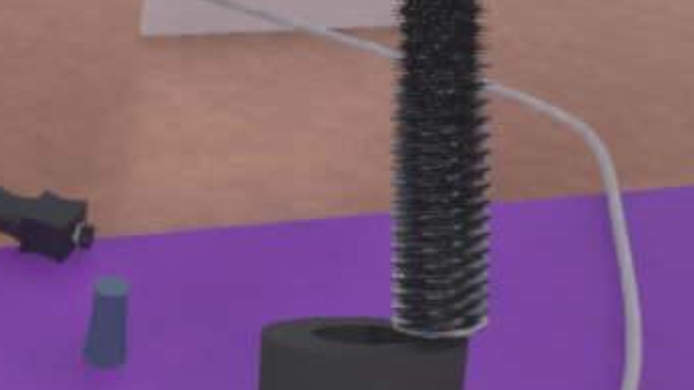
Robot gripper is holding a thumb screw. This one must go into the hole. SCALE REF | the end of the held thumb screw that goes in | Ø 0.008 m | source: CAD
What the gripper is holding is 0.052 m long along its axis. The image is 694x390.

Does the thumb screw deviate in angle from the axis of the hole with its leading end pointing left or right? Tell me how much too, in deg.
right, 5°
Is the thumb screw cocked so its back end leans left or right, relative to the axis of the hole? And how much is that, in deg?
left, 5°
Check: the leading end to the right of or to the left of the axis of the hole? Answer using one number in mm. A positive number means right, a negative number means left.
+6
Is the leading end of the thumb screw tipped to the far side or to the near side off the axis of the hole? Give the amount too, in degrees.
far side, 6°
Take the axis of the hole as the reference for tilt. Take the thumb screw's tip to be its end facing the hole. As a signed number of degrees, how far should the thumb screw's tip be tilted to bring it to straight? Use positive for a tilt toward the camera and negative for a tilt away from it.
+6°
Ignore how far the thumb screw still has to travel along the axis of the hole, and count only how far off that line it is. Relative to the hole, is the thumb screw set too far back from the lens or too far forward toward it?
Too far forward toward the lens, 2 mm.
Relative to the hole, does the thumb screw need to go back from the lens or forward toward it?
Back from the lens, 2 mm.
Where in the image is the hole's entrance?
[362, 334]
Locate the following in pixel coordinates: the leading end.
[439, 327]
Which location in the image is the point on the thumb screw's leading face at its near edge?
[440, 340]
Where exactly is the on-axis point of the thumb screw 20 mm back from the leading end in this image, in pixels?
[439, 78]
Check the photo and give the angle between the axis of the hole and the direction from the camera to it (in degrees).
79°
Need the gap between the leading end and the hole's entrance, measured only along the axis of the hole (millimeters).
1 mm
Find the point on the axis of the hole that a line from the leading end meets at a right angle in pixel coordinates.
[363, 319]
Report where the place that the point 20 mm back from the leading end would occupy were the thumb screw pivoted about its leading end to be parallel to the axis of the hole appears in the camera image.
[465, 76]
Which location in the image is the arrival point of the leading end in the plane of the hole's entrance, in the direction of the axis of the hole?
[437, 342]
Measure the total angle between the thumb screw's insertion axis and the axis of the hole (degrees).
8°
